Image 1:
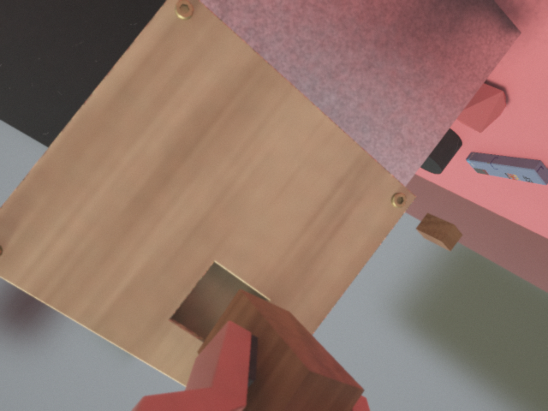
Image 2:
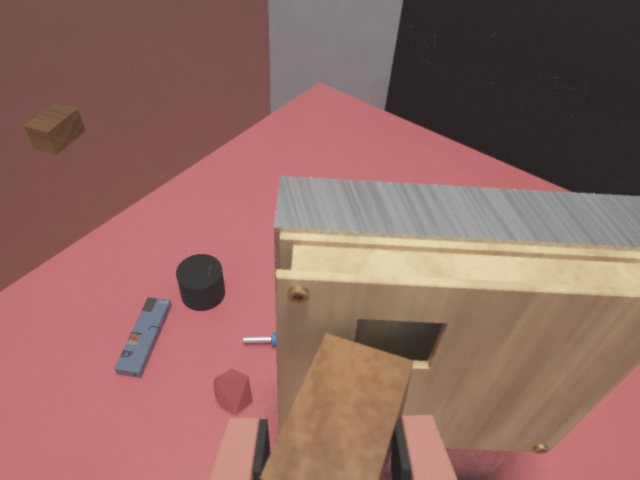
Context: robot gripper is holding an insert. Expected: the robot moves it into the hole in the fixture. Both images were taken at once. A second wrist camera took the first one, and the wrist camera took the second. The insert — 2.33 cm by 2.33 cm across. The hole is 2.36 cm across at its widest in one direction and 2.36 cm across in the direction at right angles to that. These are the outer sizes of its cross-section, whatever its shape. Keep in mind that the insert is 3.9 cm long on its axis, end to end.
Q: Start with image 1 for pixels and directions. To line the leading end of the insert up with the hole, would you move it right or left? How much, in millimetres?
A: 5.0 mm left
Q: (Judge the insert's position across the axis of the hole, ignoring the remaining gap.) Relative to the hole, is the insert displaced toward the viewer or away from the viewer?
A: Away from the viewer
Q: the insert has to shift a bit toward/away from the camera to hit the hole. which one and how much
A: toward, 6.7 mm
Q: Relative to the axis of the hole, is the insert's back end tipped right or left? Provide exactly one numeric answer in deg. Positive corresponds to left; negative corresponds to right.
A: -10
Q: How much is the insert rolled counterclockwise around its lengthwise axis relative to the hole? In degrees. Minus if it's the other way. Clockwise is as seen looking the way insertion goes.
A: 5
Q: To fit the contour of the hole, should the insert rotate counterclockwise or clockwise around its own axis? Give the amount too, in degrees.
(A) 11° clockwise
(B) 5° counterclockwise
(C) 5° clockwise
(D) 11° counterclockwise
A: C
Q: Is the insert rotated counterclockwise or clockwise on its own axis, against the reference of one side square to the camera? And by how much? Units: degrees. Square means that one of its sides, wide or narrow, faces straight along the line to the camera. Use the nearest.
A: 23° counterclockwise
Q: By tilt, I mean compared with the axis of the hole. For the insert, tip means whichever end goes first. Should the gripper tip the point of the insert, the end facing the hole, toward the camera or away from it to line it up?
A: Away from it
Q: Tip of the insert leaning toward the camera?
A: Yes
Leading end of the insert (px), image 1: x=245, y=330
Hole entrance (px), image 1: x=220, y=309
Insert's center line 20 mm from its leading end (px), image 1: x=276, y=371
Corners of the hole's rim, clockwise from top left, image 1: x=214, y=261, x=269, y=300, x=226, y=356, x=169, y=319
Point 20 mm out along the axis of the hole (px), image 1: x=229, y=335
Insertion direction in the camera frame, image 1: [-0.24, -0.14, 0.96]
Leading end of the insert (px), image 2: x=366, y=370
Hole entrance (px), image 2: x=395, y=345
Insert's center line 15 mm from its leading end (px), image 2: x=348, y=420
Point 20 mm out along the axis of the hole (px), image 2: x=401, y=414
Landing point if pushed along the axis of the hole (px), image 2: x=365, y=345
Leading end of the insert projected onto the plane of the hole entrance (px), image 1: x=241, y=321
